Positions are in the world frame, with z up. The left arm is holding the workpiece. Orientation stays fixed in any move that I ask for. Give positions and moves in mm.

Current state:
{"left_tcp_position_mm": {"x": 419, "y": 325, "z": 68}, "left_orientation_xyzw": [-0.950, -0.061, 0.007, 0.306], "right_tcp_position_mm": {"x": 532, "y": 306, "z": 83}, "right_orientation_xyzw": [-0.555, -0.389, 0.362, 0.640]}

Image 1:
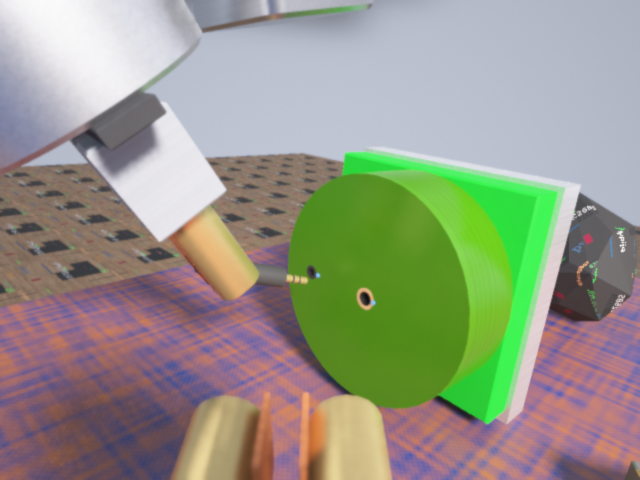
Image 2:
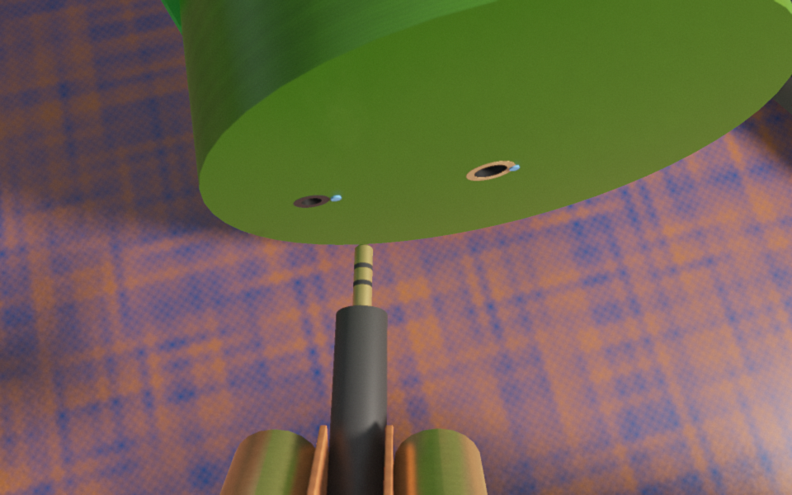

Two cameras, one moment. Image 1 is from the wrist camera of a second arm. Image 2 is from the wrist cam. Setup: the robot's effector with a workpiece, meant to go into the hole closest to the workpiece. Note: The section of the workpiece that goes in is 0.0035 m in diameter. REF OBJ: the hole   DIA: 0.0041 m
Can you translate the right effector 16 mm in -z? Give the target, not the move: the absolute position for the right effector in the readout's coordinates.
{"x": 532, "y": 306, "z": 67}
